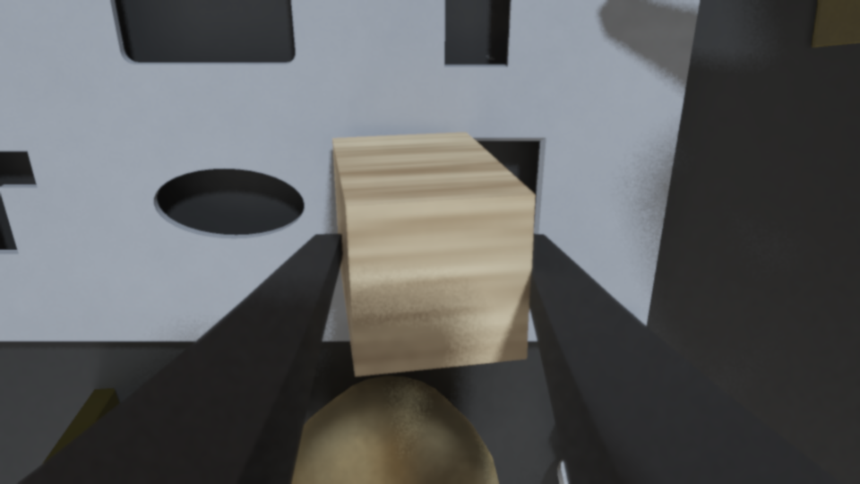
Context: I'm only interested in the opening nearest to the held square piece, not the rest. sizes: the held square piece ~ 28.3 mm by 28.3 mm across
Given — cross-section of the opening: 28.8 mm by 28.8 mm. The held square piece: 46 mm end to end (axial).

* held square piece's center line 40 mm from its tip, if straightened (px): (392, 292)

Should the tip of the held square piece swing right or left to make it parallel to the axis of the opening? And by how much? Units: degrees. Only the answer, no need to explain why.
right, 10°
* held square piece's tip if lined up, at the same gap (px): (473, 211)
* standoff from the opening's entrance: 3.8 mm
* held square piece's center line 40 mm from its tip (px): (435, 272)
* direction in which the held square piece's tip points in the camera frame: [-0.17, -0.35, 0.92]

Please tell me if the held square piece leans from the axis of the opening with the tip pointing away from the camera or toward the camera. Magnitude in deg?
away, 5°

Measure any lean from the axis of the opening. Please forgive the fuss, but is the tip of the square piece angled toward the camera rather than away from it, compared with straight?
No
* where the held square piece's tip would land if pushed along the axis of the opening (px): (402, 192)
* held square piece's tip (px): (401, 199)

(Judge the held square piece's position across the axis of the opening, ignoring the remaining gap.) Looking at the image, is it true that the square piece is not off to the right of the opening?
Yes

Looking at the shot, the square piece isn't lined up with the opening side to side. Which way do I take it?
Right

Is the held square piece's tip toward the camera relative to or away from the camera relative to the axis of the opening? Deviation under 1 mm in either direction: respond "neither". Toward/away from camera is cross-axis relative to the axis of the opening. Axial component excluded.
toward

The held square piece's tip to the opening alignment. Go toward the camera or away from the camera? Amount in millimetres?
away, 3.2 mm
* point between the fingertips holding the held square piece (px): (429, 243)
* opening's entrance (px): (472, 204)
